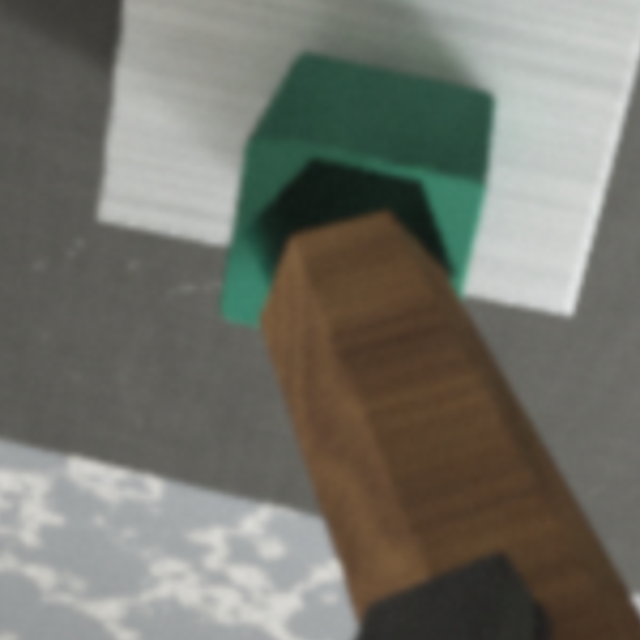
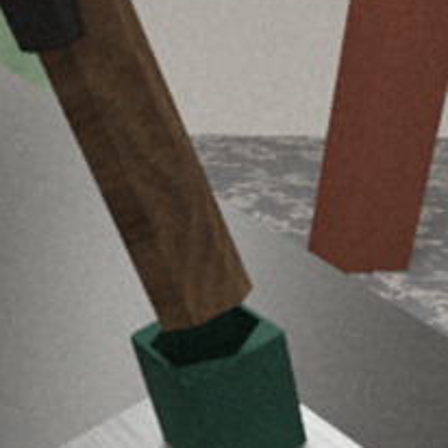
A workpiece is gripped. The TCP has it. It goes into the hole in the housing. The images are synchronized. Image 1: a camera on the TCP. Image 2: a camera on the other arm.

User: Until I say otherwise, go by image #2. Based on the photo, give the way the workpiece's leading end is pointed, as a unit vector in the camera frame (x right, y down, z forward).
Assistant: [0.42, 0.87, 0.27]

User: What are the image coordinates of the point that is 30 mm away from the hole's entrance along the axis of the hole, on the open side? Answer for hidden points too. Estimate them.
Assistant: (171, 214)

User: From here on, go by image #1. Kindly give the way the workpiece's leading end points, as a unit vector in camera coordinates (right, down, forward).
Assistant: [-0.36, -0.40, 0.84]

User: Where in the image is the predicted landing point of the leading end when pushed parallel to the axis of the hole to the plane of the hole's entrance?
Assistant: (357, 277)

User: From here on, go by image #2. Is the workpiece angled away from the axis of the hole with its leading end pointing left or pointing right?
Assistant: right

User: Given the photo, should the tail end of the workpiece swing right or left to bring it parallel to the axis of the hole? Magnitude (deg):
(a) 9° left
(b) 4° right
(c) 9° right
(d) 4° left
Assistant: c

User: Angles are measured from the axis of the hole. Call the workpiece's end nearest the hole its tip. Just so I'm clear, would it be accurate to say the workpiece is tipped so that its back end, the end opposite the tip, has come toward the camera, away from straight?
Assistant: No

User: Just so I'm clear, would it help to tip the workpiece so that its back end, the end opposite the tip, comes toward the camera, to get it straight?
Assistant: Yes

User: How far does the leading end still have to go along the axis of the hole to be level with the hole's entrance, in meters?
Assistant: 0.0041 m

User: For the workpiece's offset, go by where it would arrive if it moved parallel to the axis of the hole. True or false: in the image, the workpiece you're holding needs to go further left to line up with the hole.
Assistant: True

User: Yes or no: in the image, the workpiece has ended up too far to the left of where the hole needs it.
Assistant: No

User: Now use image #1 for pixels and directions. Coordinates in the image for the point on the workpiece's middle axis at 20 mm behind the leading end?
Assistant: (396, 390)

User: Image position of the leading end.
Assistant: (352, 293)

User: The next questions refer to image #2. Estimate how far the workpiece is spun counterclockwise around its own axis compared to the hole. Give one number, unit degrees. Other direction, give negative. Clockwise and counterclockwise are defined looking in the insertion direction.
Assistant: 19

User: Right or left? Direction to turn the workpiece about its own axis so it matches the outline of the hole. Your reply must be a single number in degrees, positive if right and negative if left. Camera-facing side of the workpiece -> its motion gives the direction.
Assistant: -19

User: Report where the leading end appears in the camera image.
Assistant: (208, 309)

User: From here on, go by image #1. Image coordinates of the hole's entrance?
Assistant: (350, 252)

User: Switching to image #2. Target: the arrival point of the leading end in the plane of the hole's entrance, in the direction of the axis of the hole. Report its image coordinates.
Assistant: (212, 324)

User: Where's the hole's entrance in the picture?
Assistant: (204, 333)

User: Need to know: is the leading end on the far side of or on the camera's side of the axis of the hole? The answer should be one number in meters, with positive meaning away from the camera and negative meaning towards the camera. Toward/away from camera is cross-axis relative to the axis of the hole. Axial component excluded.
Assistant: 0.0025

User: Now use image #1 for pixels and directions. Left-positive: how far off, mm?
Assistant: -1.6 mm

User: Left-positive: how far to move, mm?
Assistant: 1.6 mm

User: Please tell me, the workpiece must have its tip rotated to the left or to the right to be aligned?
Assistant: To the right.

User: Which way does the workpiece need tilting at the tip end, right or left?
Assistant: Right
